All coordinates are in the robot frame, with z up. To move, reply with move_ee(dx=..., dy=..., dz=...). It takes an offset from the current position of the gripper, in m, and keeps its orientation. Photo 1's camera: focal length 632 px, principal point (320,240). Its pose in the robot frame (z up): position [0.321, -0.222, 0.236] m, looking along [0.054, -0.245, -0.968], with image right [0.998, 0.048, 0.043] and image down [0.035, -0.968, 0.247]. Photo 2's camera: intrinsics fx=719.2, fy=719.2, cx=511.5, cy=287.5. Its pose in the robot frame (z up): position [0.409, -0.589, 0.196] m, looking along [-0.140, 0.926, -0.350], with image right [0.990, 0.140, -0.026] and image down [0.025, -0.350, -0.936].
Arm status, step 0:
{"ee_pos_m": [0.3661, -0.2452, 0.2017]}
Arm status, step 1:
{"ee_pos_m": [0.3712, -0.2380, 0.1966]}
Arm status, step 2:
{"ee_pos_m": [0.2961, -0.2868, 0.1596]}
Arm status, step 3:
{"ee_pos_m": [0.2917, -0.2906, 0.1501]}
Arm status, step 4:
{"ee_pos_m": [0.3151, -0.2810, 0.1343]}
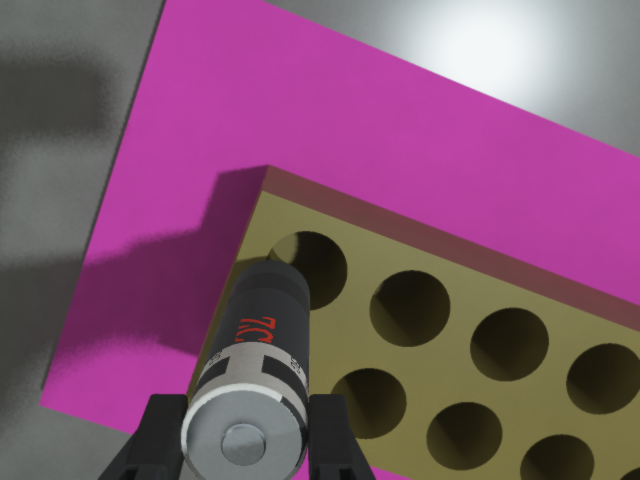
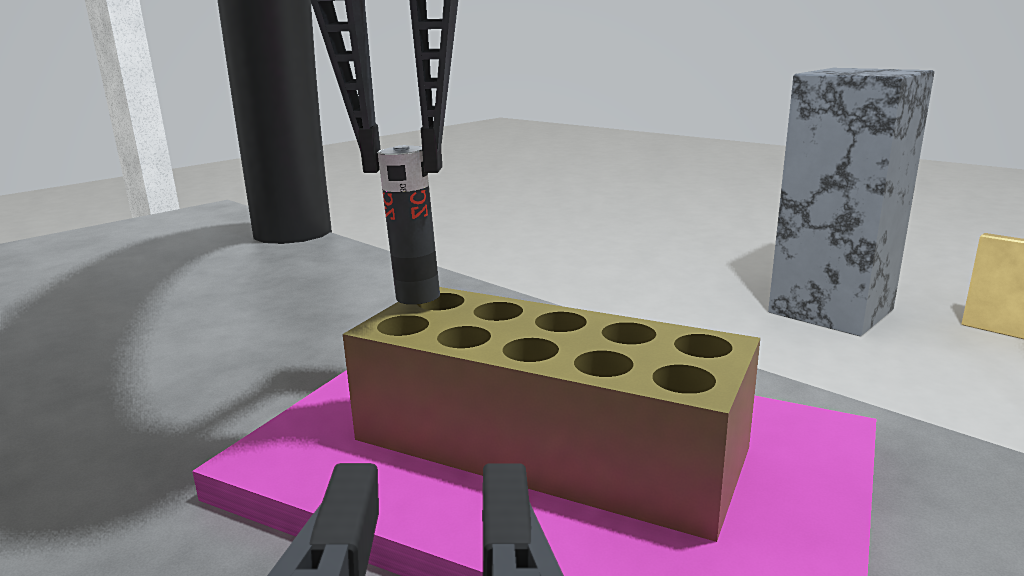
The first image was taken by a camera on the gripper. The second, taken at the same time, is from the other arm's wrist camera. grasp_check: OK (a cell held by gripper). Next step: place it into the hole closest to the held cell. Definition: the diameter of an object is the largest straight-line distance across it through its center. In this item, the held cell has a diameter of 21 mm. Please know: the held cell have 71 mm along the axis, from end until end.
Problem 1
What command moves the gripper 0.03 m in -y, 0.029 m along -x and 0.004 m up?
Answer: move_ee(dx=-0.0290, dy=-0.0300, dz=0.0040)
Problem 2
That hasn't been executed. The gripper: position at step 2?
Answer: [0.2961, -0.2868, 0.1596]
